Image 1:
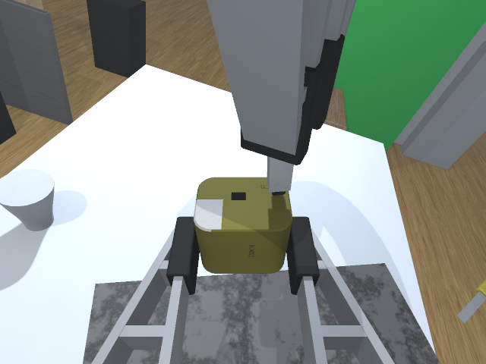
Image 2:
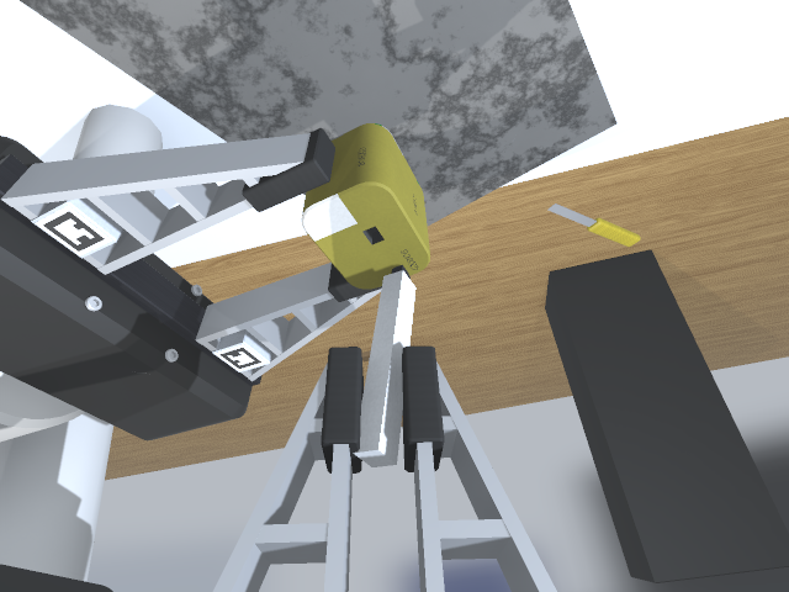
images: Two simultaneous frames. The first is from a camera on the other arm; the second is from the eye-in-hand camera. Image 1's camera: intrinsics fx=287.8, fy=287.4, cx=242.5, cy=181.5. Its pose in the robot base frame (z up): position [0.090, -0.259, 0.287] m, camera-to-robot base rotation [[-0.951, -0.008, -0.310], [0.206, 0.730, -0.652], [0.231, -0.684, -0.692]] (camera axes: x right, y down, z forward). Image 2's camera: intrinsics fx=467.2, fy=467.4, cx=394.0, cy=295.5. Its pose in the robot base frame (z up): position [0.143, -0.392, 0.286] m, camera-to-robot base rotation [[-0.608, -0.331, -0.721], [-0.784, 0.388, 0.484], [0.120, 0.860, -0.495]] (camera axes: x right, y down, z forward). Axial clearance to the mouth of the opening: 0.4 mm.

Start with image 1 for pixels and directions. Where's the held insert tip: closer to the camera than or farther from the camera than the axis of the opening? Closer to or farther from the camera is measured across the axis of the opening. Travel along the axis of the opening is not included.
farther
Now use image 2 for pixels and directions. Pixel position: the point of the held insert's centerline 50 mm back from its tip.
[380, 419]
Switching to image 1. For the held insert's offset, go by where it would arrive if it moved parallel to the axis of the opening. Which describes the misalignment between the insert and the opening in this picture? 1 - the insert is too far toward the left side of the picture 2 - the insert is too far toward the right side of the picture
2
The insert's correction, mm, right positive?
-15 mm
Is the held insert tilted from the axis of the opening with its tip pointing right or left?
right
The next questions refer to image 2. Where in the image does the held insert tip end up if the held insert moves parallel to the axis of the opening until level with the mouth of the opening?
[401, 268]
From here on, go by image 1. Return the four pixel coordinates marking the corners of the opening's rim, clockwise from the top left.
[231, 192], [245, 192], [245, 200], [231, 200]
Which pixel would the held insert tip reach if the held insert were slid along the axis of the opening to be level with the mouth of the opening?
[277, 193]
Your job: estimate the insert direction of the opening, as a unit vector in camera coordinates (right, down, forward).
[0.00, 0.71, 0.70]
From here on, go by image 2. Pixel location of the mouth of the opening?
[373, 235]
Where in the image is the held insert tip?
[401, 269]
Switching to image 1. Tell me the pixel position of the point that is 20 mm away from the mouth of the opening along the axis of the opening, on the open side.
[237, 157]
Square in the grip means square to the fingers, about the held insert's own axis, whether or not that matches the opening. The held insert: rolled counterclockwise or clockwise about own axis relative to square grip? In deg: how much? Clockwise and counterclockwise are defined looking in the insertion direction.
counterclockwise, 30.5°
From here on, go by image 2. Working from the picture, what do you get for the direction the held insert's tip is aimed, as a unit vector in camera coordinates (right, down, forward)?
[0.11, -0.74, 0.66]
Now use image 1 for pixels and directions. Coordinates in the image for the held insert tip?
[277, 192]
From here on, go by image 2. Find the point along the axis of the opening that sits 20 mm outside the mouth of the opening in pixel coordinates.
[373, 286]
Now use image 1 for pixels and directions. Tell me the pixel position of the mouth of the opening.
[238, 196]
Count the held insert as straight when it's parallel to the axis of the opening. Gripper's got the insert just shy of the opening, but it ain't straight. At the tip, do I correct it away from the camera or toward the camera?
Toward
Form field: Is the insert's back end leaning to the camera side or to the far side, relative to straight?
The back end leans 7.4° to the camera side.
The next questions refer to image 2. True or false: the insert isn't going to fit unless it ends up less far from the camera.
True
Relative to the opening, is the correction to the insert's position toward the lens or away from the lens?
Toward the lens
